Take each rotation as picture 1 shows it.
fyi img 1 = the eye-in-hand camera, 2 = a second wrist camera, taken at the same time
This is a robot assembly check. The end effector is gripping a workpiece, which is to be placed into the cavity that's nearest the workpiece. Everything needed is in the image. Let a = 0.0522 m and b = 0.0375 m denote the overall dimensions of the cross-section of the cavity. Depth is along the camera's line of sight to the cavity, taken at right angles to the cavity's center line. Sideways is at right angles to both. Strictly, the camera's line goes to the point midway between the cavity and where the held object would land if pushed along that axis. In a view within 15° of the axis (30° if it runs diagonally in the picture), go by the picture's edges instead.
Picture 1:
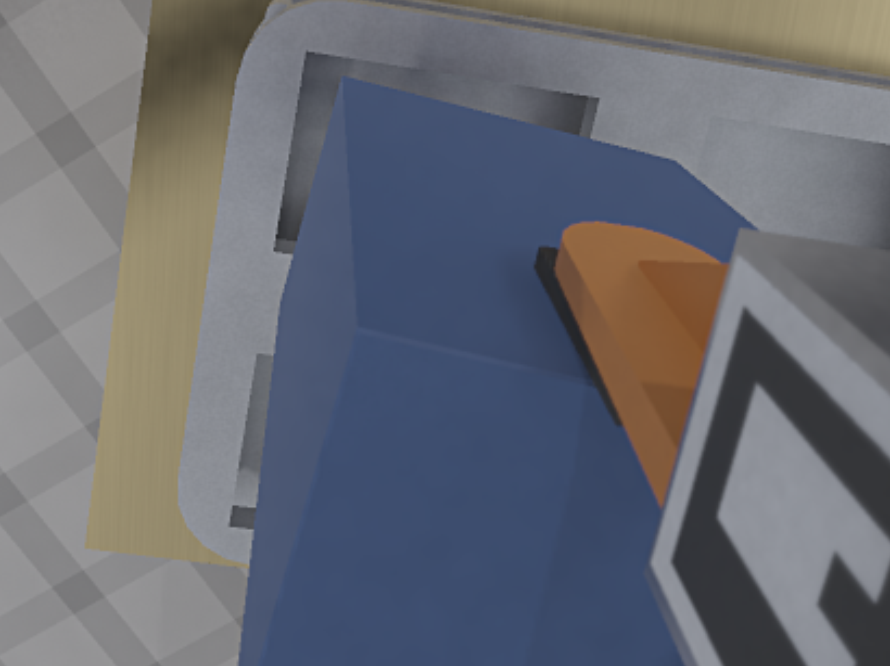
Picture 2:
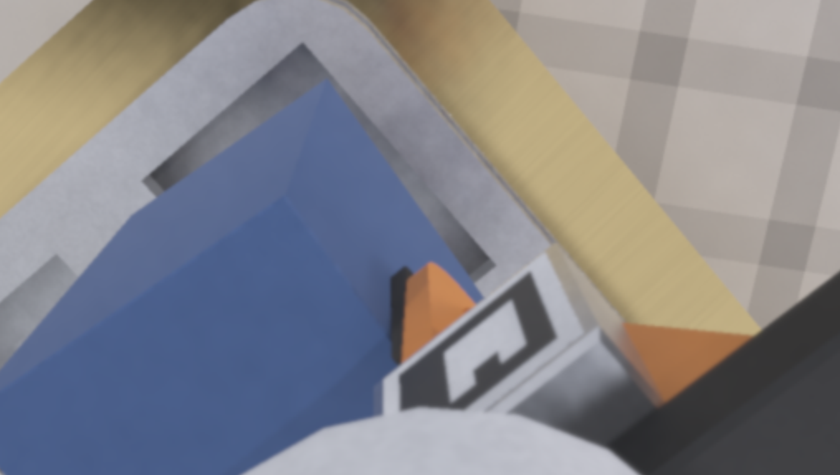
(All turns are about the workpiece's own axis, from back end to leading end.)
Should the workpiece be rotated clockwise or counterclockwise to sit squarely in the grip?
counterclockwise
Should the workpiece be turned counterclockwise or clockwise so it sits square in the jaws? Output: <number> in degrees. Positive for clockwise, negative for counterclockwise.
-5
